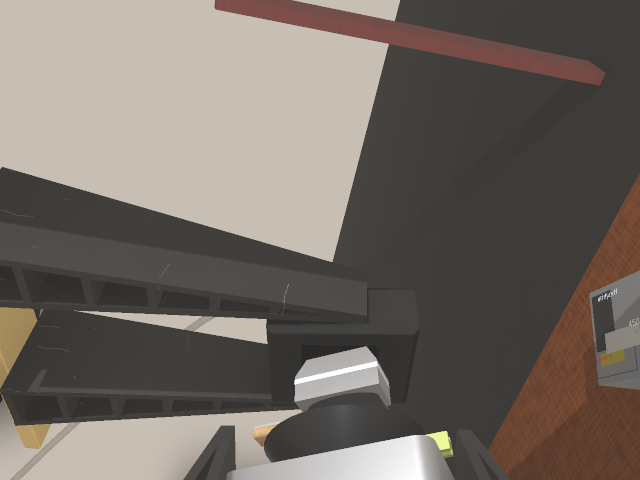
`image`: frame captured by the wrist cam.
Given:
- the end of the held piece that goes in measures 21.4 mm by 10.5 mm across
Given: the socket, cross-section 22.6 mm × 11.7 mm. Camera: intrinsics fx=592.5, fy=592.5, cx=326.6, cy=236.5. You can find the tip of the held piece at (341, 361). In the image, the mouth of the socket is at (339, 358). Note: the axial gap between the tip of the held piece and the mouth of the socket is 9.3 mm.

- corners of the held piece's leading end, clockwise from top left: (306, 360), (366, 346), (375, 362), (317, 376)
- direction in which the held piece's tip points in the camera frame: [-0.03, -0.69, 0.72]
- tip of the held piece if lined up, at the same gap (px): (340, 386)
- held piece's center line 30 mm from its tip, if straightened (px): (343, 472)
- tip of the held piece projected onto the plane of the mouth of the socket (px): (340, 333)
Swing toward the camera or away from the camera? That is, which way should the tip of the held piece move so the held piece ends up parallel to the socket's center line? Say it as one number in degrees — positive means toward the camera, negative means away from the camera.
-2.6
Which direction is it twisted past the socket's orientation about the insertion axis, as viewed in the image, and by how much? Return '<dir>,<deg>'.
counterclockwise,21.0
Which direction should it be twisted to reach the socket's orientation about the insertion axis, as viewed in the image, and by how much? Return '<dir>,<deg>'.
clockwise,21.0
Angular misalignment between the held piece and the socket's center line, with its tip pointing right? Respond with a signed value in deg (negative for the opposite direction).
-1.3
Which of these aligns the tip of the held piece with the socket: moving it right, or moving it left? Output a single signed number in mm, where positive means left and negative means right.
+0.4
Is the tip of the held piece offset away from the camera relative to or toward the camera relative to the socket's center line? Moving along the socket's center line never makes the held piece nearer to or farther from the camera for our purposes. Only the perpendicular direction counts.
toward
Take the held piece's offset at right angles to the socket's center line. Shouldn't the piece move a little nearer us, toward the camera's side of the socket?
No
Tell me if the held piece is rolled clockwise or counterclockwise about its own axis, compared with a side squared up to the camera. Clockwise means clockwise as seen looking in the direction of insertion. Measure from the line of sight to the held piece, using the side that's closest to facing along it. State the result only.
counterclockwise
